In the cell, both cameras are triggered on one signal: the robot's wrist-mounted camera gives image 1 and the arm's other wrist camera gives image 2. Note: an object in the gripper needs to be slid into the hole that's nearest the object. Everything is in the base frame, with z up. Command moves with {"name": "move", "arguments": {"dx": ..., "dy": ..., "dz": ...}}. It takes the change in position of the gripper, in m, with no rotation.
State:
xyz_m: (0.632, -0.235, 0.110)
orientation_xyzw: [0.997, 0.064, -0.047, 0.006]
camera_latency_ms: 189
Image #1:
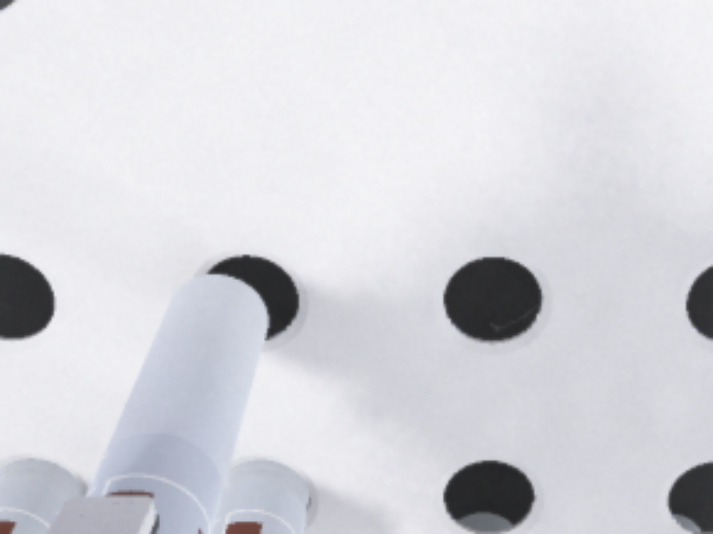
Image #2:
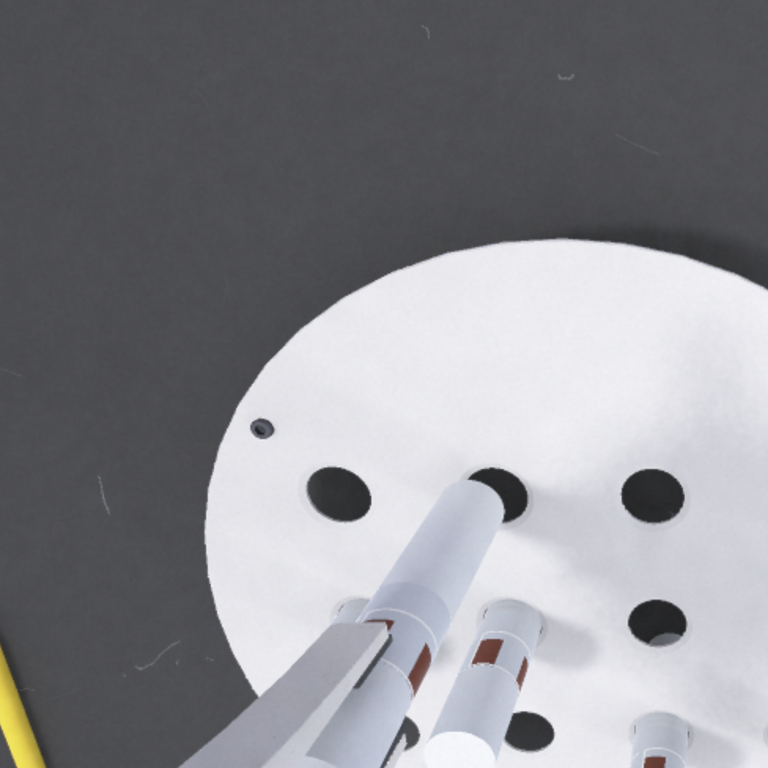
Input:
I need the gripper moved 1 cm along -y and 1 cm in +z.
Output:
{"name": "move", "arguments": {"dx": 0.000, "dy": -0.010, "dz": 0.010}}
